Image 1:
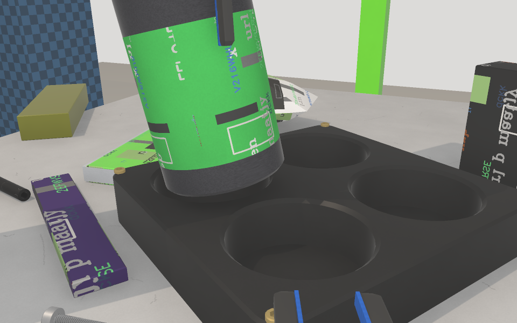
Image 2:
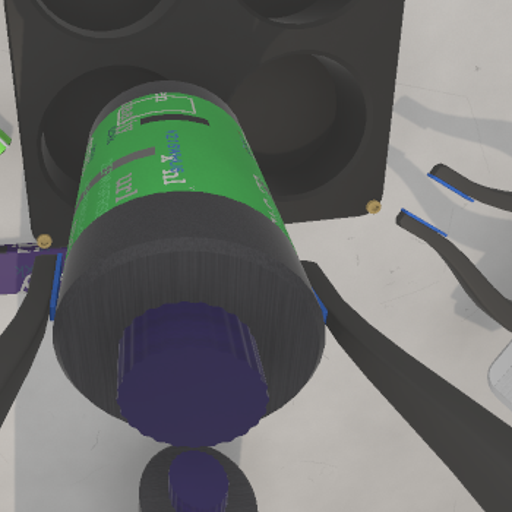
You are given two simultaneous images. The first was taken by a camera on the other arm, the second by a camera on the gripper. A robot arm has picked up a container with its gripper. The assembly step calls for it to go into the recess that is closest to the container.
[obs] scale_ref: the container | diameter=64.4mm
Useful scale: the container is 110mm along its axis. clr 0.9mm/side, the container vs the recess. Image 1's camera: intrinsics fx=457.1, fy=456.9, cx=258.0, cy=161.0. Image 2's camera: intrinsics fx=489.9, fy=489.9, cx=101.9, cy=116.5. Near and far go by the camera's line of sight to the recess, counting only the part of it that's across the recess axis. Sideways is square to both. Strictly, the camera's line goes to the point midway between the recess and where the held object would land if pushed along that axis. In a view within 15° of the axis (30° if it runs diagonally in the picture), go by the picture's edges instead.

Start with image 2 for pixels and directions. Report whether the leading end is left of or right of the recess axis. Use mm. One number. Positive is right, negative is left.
16.5
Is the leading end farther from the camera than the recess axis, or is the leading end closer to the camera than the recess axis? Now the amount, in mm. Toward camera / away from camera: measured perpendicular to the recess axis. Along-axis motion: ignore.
Farther, 7.7 mm
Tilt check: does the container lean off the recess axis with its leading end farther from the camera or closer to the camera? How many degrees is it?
Closer, 4°
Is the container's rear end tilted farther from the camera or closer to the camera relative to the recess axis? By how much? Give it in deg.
Farther, 4°
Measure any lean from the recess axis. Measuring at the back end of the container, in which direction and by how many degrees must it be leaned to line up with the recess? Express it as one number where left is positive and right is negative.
-11°
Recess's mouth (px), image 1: (212, 175)
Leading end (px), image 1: (225, 172)
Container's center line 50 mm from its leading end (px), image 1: (203, 81)
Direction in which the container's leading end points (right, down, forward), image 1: [0.21, 0.93, 0.30]
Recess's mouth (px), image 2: (119, 145)
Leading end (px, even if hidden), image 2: (164, 151)
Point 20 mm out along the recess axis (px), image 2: (125, 163)
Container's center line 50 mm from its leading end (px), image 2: (172, 225)
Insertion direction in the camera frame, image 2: [-0.09, -0.29, 0.95]
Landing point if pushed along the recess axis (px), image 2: (160, 144)
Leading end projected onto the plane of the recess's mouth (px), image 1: (226, 186)
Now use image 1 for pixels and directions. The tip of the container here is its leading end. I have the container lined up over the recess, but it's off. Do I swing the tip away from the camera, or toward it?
Away from the camera.
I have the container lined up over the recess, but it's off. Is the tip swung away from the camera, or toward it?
Toward the camera.
